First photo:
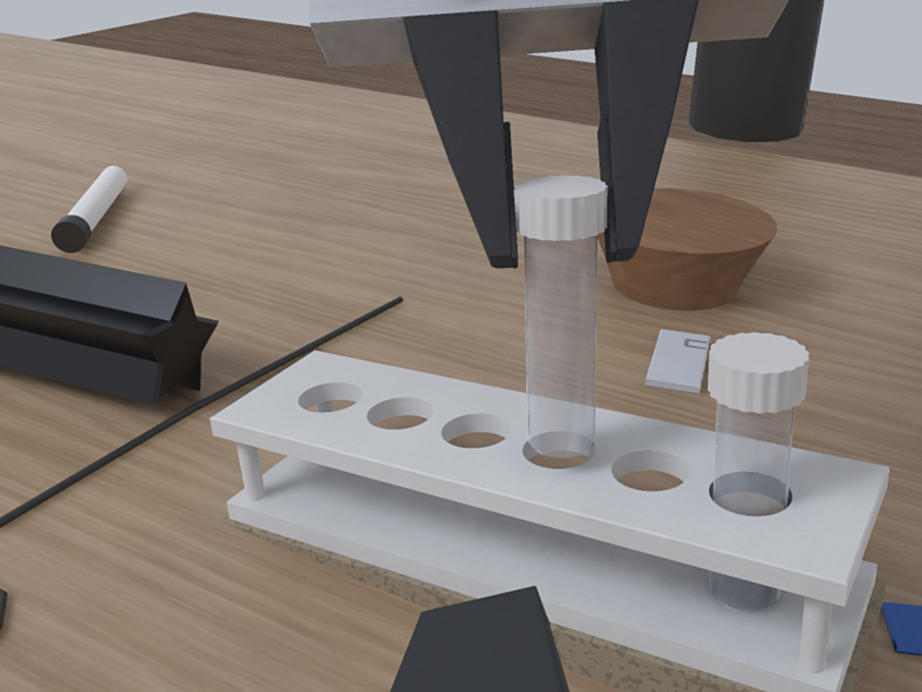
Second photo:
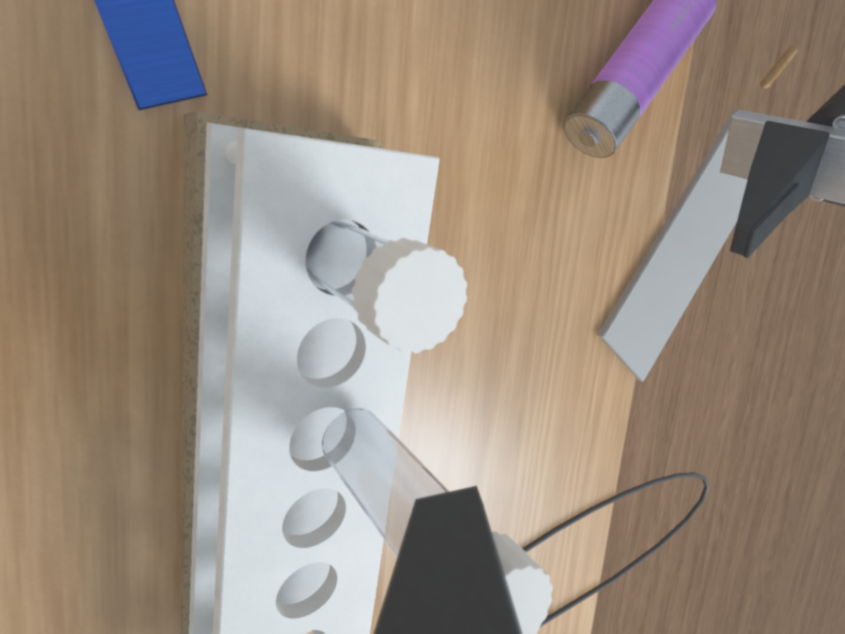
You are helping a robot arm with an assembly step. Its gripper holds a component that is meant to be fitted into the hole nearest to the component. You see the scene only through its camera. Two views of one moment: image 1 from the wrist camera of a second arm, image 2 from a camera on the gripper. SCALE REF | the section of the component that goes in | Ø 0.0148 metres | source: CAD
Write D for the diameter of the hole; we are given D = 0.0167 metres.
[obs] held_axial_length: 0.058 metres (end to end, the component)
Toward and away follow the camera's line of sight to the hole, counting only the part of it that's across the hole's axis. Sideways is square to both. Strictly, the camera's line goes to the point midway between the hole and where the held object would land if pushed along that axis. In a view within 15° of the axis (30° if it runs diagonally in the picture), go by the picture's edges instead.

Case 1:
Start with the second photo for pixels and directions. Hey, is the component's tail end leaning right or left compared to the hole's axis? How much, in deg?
Left, 1°
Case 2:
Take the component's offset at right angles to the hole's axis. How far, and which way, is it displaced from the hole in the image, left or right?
5.2 mm right
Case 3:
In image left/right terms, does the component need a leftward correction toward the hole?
Yes
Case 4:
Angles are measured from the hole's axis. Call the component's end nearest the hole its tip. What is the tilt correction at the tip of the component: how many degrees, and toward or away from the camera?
2° toward the camera
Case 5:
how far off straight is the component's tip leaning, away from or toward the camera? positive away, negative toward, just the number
+2°
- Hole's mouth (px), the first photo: (558,449)
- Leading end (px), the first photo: (561,443)
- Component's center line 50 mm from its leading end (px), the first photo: (560,223)
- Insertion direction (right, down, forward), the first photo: [0.07, 0.91, 0.42]
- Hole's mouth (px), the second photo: (323,439)
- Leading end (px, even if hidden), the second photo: (350,435)
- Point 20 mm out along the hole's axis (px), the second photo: (361,486)
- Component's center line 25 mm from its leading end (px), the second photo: (401,496)
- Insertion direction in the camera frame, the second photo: [-0.53, -0.31, 0.79]
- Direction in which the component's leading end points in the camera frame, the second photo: [-0.50, -0.30, 0.81]
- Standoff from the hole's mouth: 4.8 mm
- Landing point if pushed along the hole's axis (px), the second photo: (341,426)
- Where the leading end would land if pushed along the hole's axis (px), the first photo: (562,461)
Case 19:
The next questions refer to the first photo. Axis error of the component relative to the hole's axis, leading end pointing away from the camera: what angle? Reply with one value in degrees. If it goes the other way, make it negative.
-2
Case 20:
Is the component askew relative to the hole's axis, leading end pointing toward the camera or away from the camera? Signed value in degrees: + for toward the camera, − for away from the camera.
2
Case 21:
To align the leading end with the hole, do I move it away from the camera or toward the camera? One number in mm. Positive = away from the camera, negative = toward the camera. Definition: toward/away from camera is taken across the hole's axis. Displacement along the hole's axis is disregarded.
5.2
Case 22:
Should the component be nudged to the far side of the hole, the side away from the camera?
Yes
